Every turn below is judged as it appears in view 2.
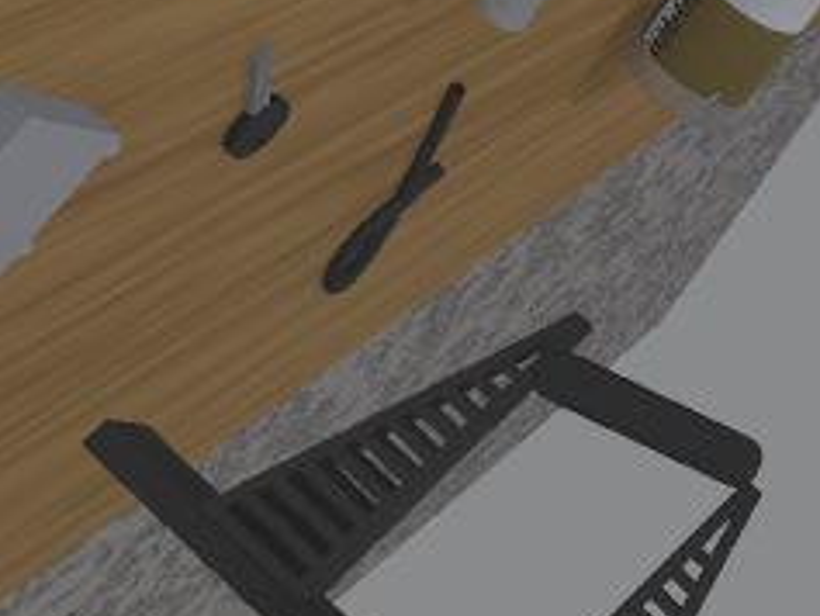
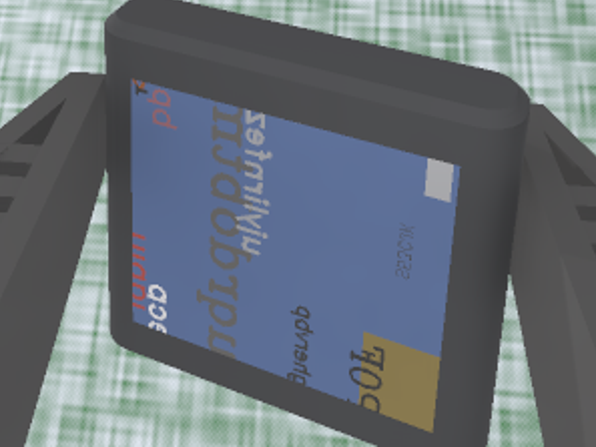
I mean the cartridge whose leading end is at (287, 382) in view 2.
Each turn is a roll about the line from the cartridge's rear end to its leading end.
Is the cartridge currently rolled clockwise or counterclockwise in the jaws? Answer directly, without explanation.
Clockwise
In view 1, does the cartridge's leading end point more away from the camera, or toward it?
Toward
